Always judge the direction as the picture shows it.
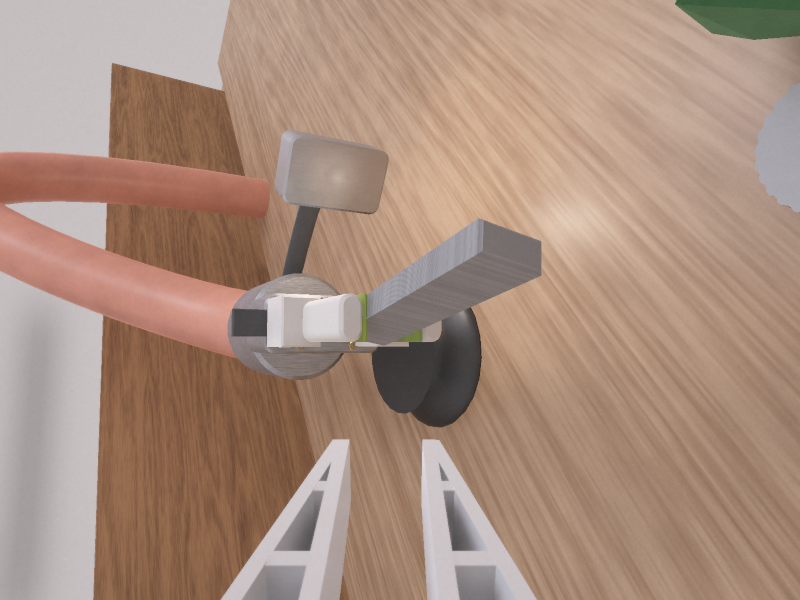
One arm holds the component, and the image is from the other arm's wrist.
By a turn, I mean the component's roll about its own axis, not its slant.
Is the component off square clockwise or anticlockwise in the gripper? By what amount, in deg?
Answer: 12 deg clockwise

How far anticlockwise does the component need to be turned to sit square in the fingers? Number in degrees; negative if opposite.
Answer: 12
